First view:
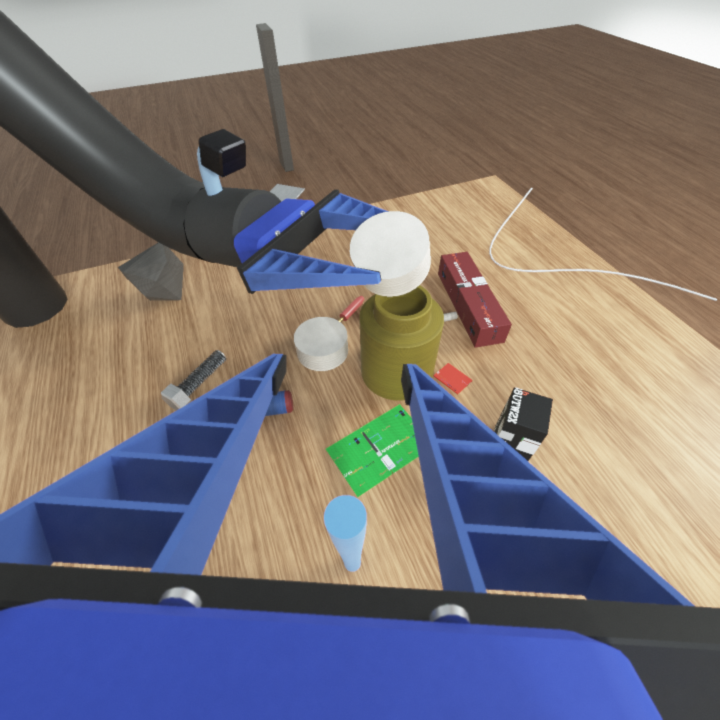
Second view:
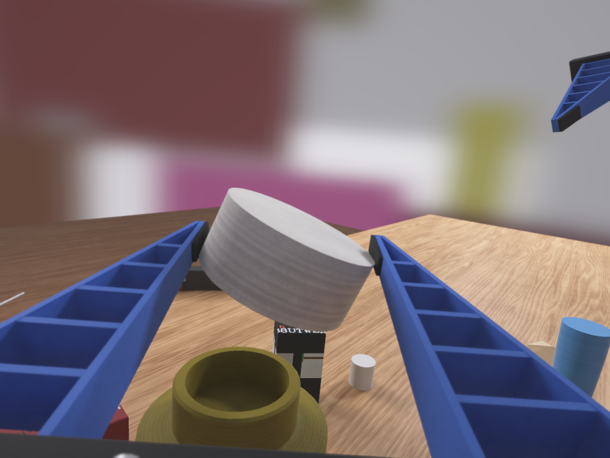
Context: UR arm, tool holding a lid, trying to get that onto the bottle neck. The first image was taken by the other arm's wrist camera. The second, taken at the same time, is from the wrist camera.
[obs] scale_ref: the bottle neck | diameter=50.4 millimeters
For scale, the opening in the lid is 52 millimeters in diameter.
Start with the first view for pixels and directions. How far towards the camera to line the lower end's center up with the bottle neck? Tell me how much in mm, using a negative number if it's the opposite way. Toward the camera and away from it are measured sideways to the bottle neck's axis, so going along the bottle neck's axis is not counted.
-8
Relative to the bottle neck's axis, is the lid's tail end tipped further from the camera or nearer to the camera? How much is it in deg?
20° nearer
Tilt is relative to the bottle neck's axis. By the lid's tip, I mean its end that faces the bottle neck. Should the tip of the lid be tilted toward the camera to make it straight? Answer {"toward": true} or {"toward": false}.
{"toward": true}
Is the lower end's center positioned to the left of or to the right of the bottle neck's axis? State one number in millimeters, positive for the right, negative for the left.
-10
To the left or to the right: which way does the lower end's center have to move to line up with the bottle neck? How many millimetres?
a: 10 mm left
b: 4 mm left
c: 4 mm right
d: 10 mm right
d
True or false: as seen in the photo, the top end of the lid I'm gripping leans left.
True
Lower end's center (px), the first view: (393, 263)
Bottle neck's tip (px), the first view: (403, 299)
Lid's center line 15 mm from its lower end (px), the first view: (390, 252)
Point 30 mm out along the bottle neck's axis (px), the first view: (405, 271)
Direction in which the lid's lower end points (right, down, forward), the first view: [0.20, 0.34, 0.92]
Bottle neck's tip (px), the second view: (238, 377)
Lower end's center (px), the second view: (273, 284)
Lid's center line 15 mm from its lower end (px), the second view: (290, 248)
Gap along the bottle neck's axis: 43 mm
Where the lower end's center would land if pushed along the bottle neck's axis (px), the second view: (265, 388)
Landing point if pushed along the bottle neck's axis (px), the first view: (390, 304)
